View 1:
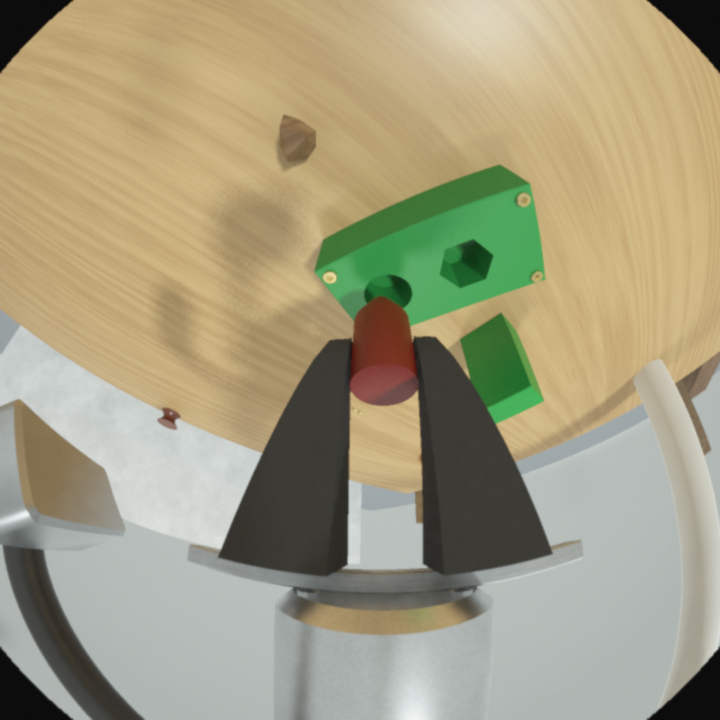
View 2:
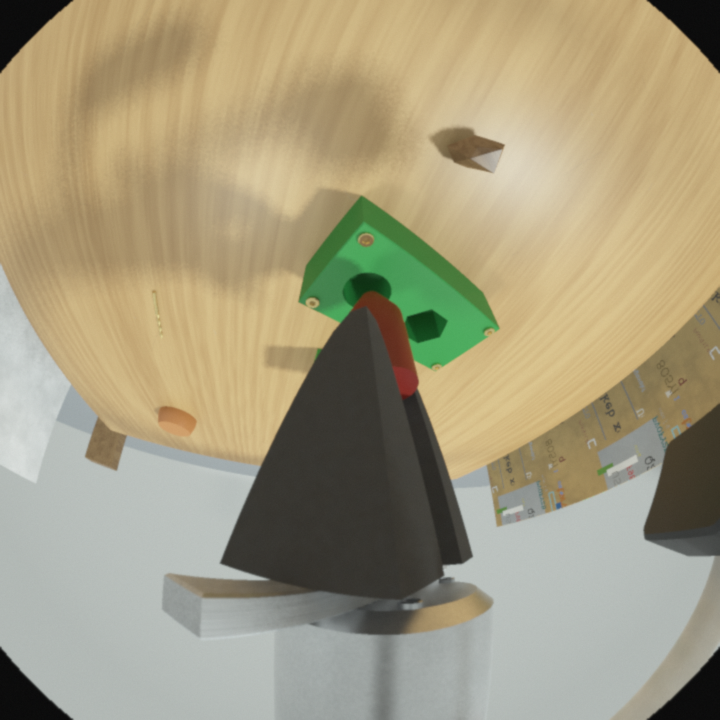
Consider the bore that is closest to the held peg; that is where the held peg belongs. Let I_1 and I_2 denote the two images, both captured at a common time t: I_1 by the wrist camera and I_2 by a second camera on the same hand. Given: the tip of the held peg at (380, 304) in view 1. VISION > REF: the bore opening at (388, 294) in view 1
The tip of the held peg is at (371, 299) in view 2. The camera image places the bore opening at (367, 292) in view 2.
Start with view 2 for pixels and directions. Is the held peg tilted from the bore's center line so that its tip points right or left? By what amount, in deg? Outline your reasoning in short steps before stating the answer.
Tip at (371, 299)
10 mm back along its center line: (373, 314)
If it were straight, that would be at (372, 315)
The difference has a component of 1.4 px right
At about 2.43 px/mm, that's 1.4 / 2.43 = 0.6 mm
Its back end leans asin(0.6 / 10) = 3° that way, so its tip points left
=> left, 3 deg

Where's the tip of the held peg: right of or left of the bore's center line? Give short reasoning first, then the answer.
Tip at (371, 299), bore at (367, 292)
Gap along the axis ≈ 11.0 mm
Pushed straight in, it lands at (369, 284)
Its miss has a component of 3.3 px right
Scale that way ≈ 2.13 px/mm
Offset = 3.3 / 2.13 = 1.5 mm
=> right

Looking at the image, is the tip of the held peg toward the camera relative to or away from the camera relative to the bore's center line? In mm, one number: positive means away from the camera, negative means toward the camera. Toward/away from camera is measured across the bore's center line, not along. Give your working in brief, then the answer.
View 2: tip at (371, 299), bore at (367, 292)
View 1: tip at (380, 304), bore at (388, 294)
Let g be the gap along the axis, d the offset away from view 2's camera, and s the offset to the right in view 2
s ≈ 1.5 mm
In view 2 it looks 3.2 mm out along the axis: 0.63 g + 0.78 d - 0.01 s = 3.2
In view 1 it looks -3.6 mm across the axis (right is positive): 0.9 d + 0.44 s = -3.6
Solving: g = 11.0 mm, d = -4.7 mm
=> -4.7
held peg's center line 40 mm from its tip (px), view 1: (383, 373)
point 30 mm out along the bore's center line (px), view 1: (391, 340)
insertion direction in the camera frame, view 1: [0.02, -0.77, 0.63]
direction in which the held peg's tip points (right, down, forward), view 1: [0.03, -0.73, 0.68]
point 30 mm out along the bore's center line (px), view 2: (370, 339)
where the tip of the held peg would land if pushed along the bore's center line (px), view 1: (380, 289)

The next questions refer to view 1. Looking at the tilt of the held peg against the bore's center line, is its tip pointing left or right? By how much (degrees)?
0 deg

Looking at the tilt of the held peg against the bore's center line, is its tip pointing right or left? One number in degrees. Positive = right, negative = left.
0

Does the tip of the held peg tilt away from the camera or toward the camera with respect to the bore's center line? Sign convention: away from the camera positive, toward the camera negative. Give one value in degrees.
4
